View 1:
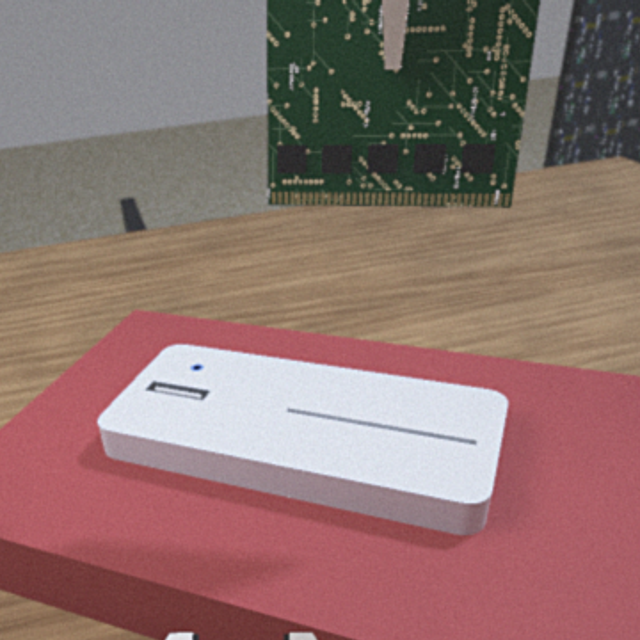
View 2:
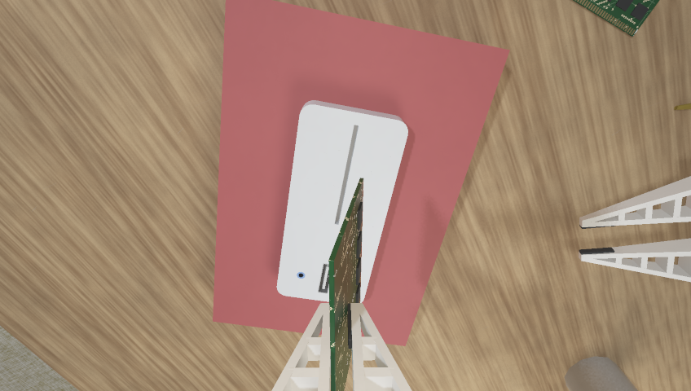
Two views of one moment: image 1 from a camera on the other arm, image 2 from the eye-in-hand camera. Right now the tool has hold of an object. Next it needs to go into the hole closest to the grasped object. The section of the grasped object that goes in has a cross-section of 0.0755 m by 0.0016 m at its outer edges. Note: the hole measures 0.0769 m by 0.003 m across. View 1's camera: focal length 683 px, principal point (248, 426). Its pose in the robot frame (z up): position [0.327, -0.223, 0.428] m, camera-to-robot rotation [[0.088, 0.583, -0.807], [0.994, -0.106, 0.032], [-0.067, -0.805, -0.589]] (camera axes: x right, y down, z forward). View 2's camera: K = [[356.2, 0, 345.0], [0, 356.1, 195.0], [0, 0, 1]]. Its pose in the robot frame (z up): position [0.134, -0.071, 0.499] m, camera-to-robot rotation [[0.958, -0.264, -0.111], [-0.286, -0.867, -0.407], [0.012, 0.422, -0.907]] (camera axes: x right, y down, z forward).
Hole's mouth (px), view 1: (377, 425)
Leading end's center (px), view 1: (385, 206)
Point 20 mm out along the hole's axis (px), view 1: (379, 383)
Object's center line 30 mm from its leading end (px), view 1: (392, 101)
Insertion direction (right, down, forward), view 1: [0.07, 0.81, 0.59]
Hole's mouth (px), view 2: (345, 178)
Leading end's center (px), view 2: (360, 250)
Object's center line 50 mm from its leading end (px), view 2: (340, 326)
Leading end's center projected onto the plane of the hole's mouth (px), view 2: (353, 179)
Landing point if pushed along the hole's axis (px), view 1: (373, 433)

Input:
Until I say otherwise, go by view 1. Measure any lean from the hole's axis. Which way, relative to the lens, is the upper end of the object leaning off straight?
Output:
Away from the lens

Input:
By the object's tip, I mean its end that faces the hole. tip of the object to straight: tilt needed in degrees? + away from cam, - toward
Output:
+11°

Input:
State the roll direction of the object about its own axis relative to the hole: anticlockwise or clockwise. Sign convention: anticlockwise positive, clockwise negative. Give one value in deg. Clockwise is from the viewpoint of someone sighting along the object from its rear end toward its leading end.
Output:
10

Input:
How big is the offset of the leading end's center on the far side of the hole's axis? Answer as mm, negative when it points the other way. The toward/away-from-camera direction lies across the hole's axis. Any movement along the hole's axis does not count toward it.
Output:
-6

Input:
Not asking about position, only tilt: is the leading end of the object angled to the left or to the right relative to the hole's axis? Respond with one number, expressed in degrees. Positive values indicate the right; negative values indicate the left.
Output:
-1

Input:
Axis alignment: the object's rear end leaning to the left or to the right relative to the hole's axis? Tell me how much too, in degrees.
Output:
Right, 1°
